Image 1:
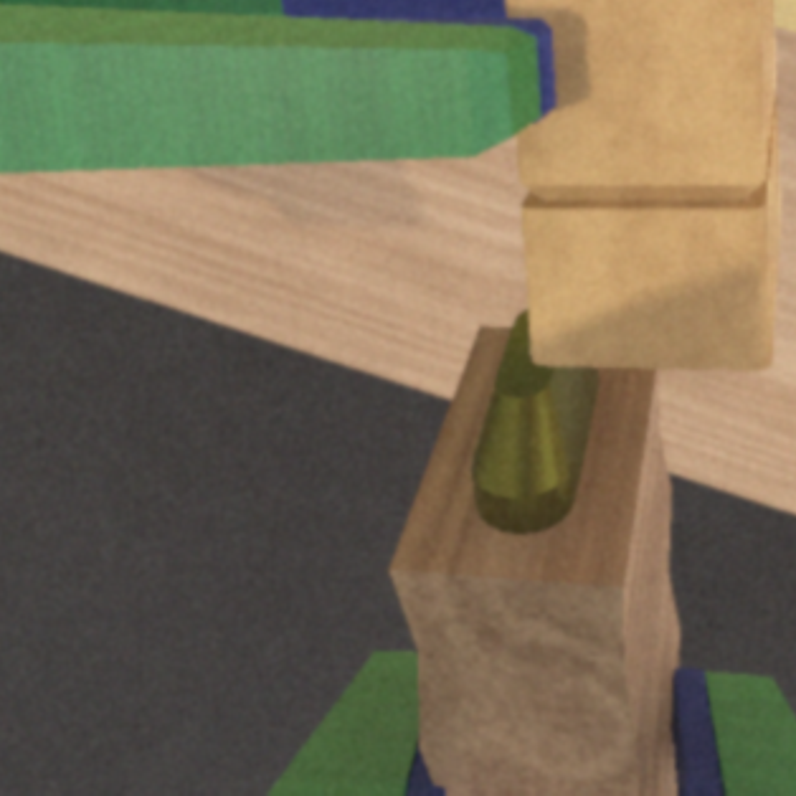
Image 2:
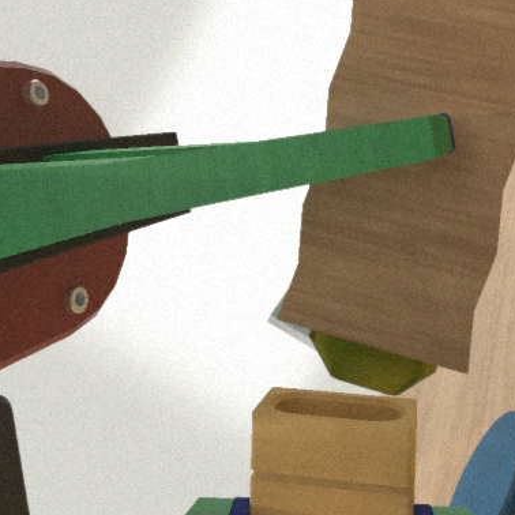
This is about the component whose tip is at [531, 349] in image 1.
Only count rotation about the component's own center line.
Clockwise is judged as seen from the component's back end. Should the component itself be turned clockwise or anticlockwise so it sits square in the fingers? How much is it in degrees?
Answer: Clockwise, 6.6°
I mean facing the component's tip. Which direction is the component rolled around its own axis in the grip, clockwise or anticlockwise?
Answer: Clockwise
